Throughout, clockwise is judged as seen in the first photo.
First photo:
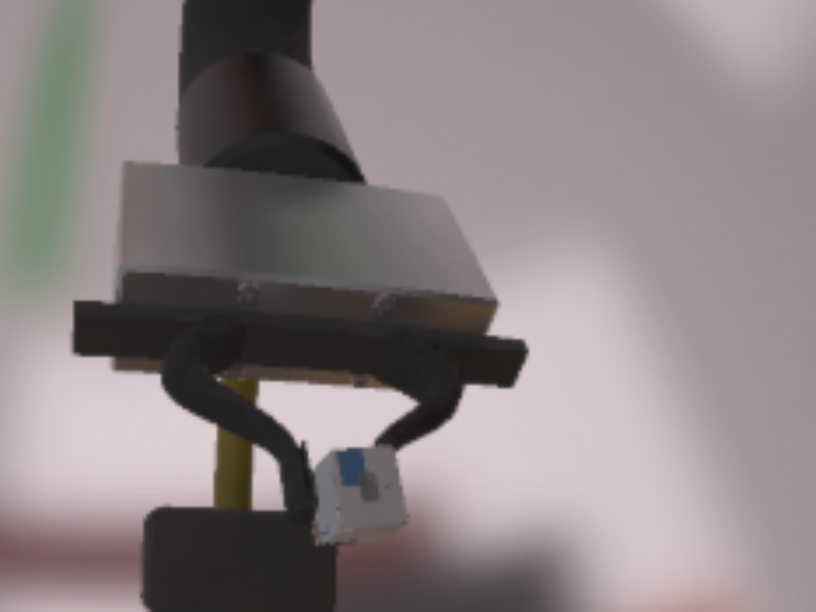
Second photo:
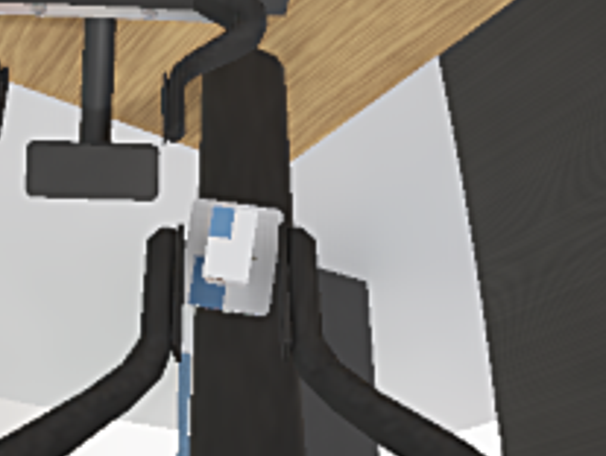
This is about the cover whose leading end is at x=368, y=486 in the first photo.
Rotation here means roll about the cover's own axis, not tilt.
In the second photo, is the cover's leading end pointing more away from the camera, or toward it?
away
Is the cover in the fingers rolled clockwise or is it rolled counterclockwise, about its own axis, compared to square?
counterclockwise
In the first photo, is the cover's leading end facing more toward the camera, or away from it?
toward
